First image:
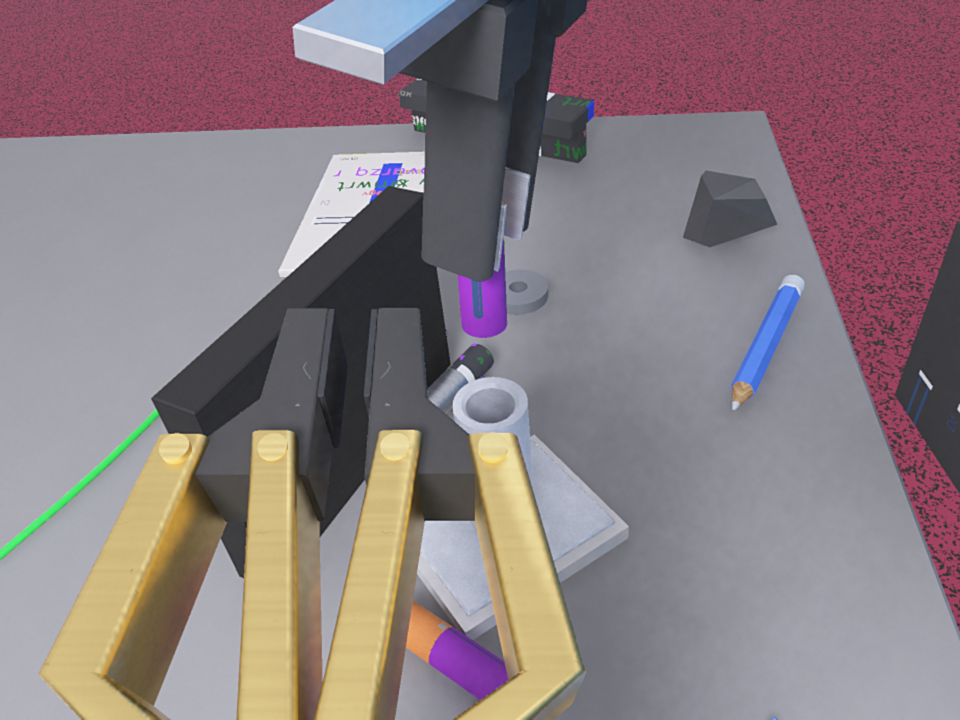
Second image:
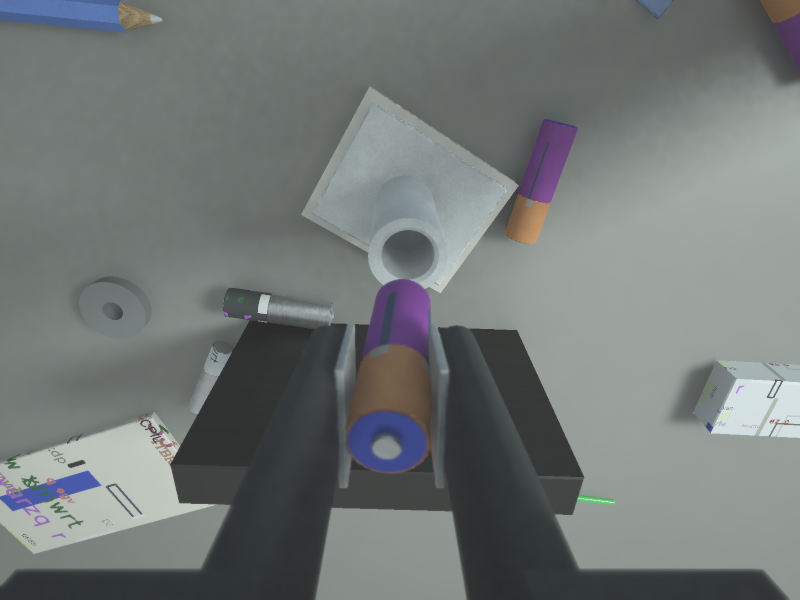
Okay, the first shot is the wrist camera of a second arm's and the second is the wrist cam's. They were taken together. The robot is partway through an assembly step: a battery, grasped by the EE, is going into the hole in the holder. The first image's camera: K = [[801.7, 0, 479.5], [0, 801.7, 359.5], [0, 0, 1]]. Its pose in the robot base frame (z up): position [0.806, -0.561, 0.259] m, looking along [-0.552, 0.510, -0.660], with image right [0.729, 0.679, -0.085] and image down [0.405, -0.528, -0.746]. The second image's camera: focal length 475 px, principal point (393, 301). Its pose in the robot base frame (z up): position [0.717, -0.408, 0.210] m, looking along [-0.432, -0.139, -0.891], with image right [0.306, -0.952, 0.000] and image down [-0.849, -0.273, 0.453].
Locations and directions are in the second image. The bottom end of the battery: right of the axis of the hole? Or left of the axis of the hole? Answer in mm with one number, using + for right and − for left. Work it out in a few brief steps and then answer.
Leading end at (402, 303), hole at (408, 256)
Gap along the axis ≈ 31.8 mm
Pushed straight in, it lands at (401, 257)
Its miss has a component of 6.9 px left
Scale that way ≈ 3.16 px/mm
Offset = 6.9 / 3.16 = 2.2 mm
Final answer: -2.2
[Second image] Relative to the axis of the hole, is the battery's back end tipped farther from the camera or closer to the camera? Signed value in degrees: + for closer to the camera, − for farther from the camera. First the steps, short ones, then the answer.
If it were straight, the battery would be seen about 27° from end-on
It's seen about 27° from end-on
Its back end leans 27 - 27 = 0°
Final answer: 0
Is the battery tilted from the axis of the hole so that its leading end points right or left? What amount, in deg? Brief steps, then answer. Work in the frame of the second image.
Leading end at (402, 303)
50 mm back along its center line: (386, 443)
If it were straight, that would be at (408, 444)
The difference has a component of 21.1 px left
At about 6.15 px/mm, that's 21.1 / 6.15 = 3.4 mm
Its back end leans asin(3.4 / 50) = 4° that way, so its leading end points right
Final answer: right, 4 deg
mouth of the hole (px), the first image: (490, 402)
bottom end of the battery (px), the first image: (484, 325)
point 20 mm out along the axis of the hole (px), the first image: (485, 358)
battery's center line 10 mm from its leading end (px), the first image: (482, 298)
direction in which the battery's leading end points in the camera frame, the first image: [0.05, 0.79, 0.61]
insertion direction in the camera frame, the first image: [0.08, 0.75, 0.66]
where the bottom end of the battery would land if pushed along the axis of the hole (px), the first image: (492, 398)
